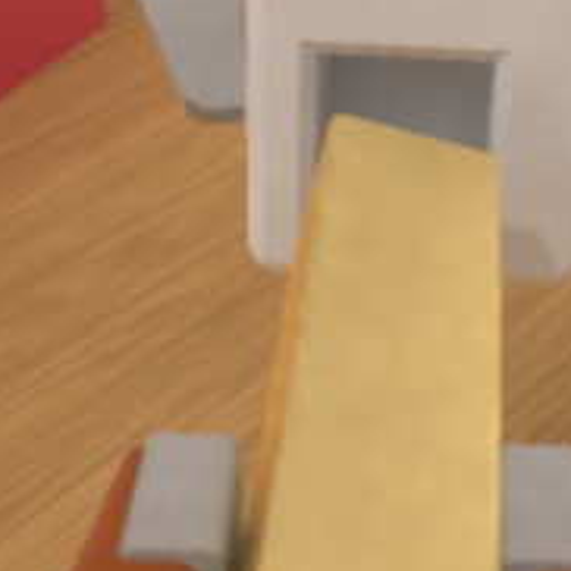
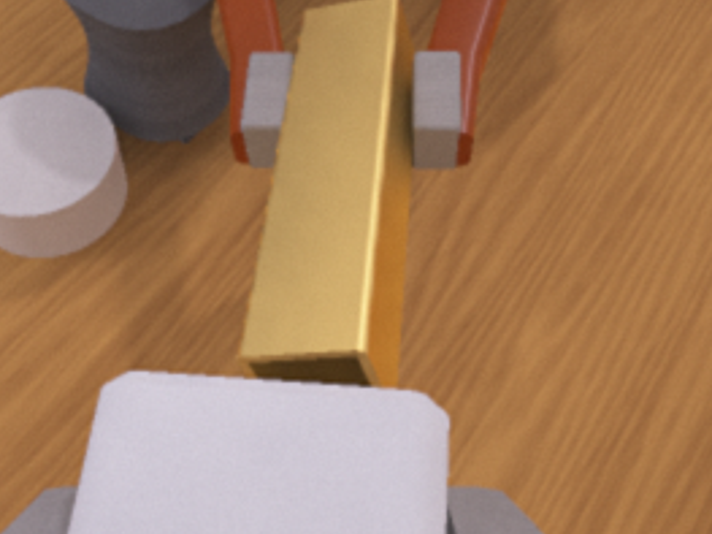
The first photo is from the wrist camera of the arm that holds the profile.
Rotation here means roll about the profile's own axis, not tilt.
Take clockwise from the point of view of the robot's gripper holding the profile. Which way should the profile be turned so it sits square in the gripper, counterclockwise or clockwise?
counterclockwise
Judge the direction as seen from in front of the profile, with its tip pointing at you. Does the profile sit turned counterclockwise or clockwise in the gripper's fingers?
counterclockwise
